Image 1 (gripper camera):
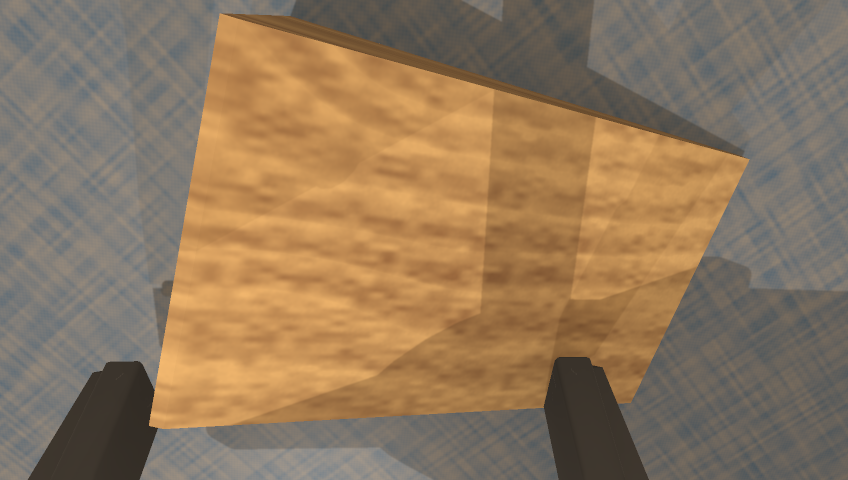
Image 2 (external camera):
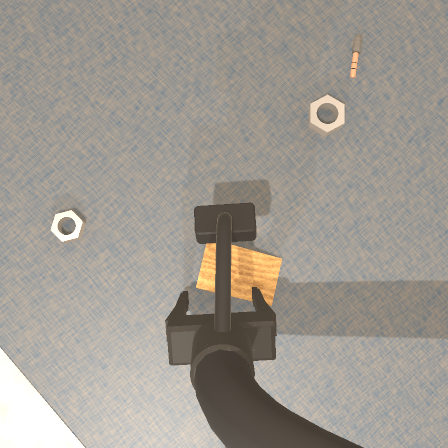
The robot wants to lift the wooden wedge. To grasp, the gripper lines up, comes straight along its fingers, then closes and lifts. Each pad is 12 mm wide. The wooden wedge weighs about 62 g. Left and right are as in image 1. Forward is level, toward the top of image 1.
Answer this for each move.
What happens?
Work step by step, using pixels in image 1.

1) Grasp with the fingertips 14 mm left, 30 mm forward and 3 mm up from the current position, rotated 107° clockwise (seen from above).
Open fingertips: [214, 414] and [311, 5]
Their height above the table: 20 mm
Way in: clear.
The fingers overlap it by 21 mm from their tips.
Width at the pads: 54 mm
Once gripped, the pads press on it head-on.
Weight: about 62 g
Center of mass: [418, 235]
The pads can hold that.
Answer: It's held firmly, and lifts cleanly.
